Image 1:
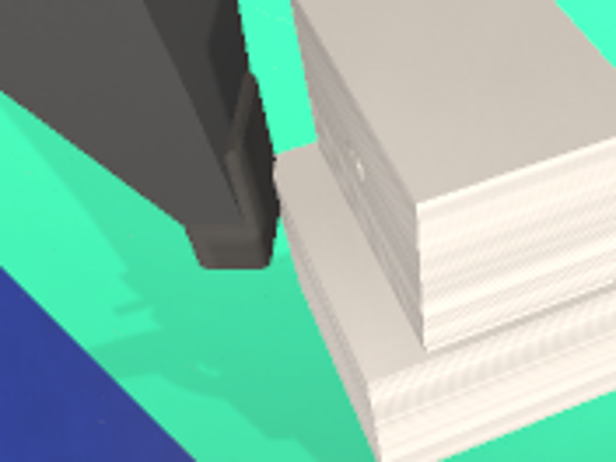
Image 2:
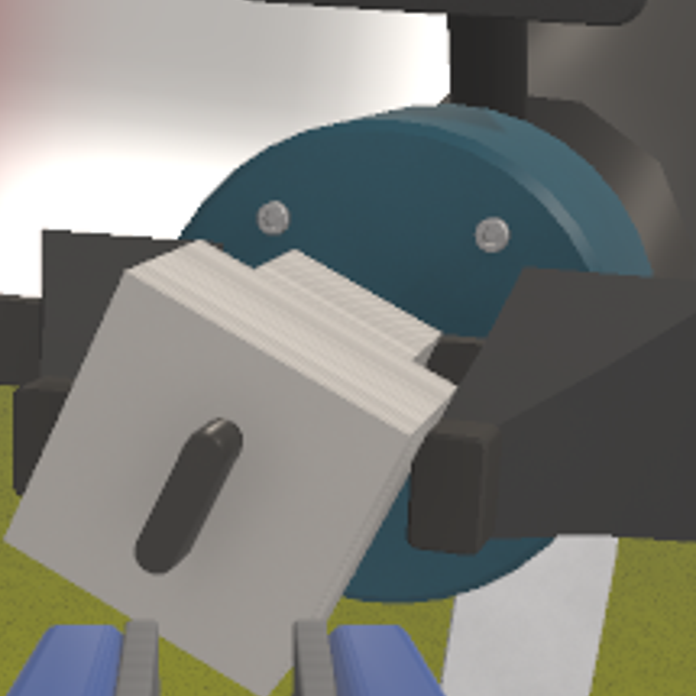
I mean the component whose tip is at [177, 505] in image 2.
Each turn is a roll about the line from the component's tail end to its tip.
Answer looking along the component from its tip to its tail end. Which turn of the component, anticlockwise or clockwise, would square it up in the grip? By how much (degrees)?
anticlockwise, 25°

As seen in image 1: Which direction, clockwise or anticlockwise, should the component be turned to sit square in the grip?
clockwise

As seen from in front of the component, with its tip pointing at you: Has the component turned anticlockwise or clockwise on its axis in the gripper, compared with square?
clockwise

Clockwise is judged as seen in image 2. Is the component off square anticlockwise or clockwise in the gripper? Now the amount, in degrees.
clockwise, 25°
